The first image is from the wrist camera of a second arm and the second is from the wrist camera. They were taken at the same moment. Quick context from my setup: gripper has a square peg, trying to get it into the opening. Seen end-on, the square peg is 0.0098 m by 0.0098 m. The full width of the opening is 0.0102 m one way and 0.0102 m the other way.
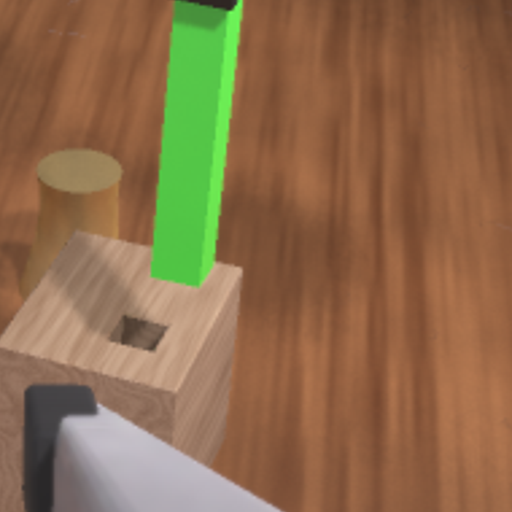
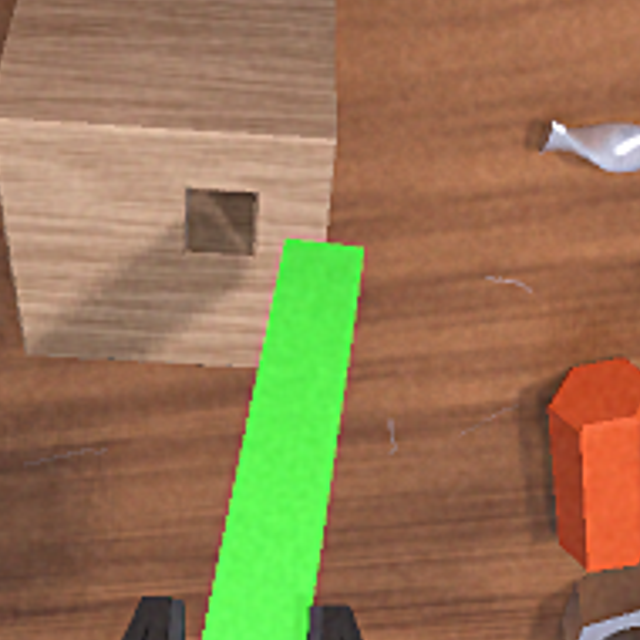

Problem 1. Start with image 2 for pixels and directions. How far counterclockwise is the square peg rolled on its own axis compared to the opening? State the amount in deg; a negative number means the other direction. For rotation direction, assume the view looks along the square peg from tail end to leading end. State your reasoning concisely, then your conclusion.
Across its leading end, its midline runs from (283, 272) to (359, 282)
Matched to the opening, that would run from (283, 272) to (359, 282)
So it's rolled about 0°
So: 0
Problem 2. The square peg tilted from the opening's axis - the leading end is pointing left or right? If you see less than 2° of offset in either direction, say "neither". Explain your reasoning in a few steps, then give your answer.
Leading end at (321, 277)
50 mm back along its center line: (267, 585)
If it were straight, that would be at (321, 586)
The difference has a component of 53.8 px left
At about 9.63 px/mm, that's 53.8 / 9.63 = 5.6 mm
Its tail end leans asin(5.6 / 50) = 6° that way, so its leading end points right
So: right
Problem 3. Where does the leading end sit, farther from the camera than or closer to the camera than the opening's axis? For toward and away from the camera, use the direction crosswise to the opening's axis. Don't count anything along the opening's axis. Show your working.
Image 2: leading end at (321, 277), opening at (219, 225)
Image 1: leading end at (182, 271), opening at (137, 331)
Let g be the gap along the axis, d the offset away from image 2's camera, and s the offset to the right in image 2
s ≈ 14.2 mm
In image 2 it looks 4.6 mm out along the axis: 0.56 g + 0.82 d - 0.06 s = 4.6
In image 1 it looks 12.1 mm out along the axis: 0.81 g + 0.17 d - 0.57 s = 12.1
Solving: g = 27.5 mm, d = -12.1 mm
So: closer
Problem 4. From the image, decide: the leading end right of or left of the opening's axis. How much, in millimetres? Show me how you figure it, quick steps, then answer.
Leading end at (321, 277), opening at (219, 225)
Gap along the axis ≈ 27.5 mm
Pushed straight in, it lands at (321, 150)
Its miss has a component of 98.6 px right
Scale that way ≈ 6.95 px/mm
Offset = 98.6 / 6.95 = 14.2 mm
So: 14.2 mm right
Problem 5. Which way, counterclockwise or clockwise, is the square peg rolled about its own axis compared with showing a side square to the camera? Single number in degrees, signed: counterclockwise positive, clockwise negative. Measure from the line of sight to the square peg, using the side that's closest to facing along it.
4
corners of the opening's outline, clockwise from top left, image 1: (123, 313), (168, 323), (152, 350), (106, 339)
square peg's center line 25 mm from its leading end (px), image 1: (193, 153)
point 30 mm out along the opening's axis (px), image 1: (145, 211)
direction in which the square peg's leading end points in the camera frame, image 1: [-0.02, 0.87, 0.49]
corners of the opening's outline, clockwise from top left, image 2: (184, 191), (255, 195), (252, 257), (185, 253)
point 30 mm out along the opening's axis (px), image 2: (209, 362)
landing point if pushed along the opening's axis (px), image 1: (172, 383)
